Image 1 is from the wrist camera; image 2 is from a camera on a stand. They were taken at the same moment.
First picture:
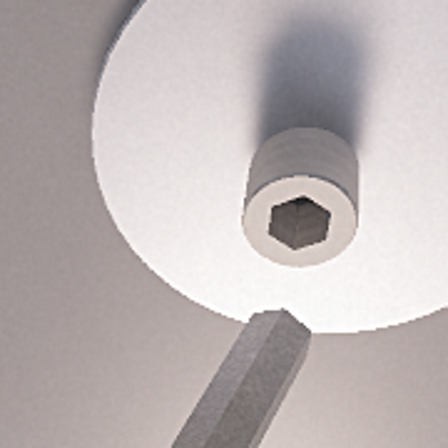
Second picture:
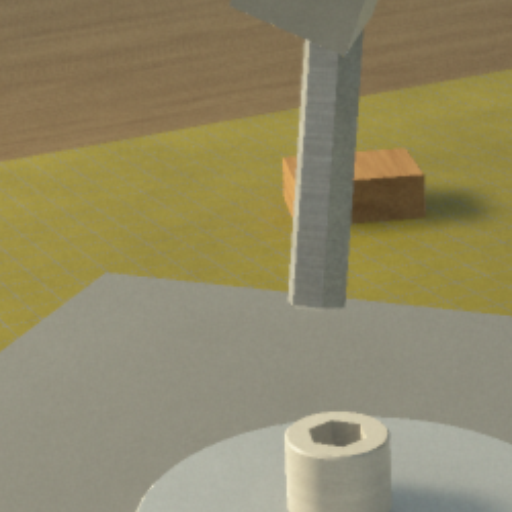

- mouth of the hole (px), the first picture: (299, 223)
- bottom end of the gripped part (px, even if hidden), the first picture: (281, 332)
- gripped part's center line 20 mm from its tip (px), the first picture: (226, 427)
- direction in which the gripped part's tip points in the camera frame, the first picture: [0.48, -0.65, 0.59]
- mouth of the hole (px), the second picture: (337, 433)
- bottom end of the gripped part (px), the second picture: (316, 308)
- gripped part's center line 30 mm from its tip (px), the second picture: (328, 118)
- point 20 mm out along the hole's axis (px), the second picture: (333, 317)
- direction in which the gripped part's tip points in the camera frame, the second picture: [-0.06, 1.00, 0.05]
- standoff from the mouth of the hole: 21 mm
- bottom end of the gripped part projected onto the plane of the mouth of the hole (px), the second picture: (320, 428)
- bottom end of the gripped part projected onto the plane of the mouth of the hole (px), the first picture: (290, 240)
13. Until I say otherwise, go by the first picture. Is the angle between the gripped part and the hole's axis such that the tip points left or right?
right
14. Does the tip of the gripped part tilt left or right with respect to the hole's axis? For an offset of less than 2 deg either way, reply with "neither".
right
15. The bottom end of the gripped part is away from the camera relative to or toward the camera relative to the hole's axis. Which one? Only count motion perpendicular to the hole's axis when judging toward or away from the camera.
away
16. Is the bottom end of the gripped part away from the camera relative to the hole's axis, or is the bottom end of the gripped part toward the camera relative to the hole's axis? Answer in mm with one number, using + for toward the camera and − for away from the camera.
-3
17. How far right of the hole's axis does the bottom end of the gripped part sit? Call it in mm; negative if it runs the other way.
-1
